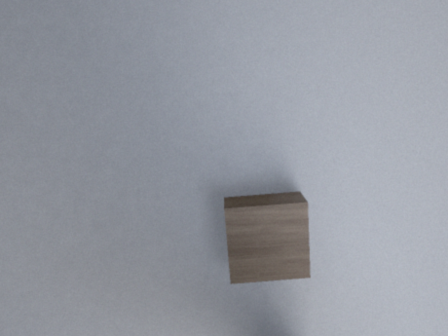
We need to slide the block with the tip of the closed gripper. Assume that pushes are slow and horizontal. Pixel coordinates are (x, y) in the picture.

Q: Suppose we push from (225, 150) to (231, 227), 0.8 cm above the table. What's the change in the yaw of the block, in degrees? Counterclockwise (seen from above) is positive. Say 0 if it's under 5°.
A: 31
